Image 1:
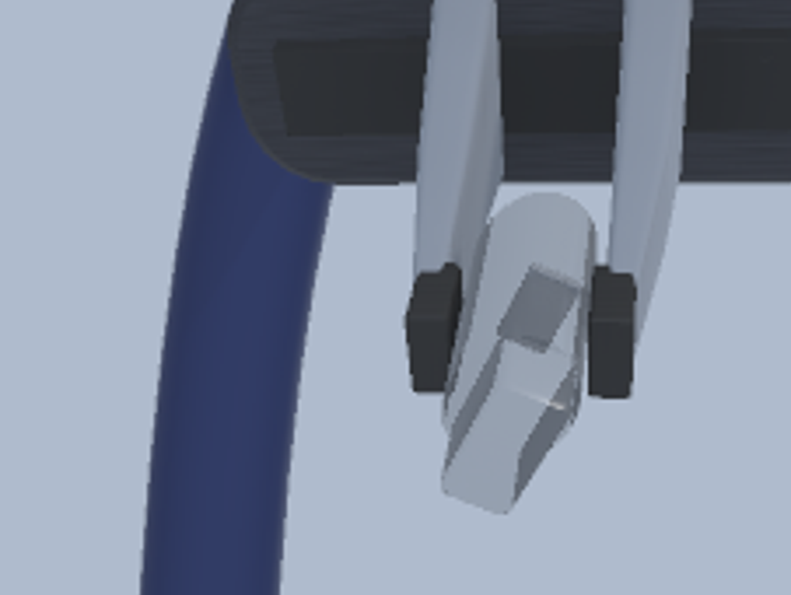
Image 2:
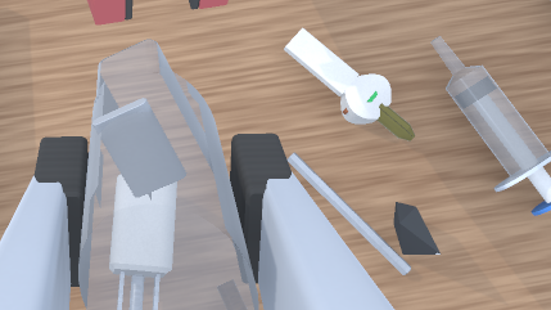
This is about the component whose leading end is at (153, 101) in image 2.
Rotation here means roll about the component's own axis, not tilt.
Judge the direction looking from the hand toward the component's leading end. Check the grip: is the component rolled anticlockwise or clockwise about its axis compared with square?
anticlockwise
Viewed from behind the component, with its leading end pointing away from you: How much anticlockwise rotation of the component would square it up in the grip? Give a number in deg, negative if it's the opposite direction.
-26
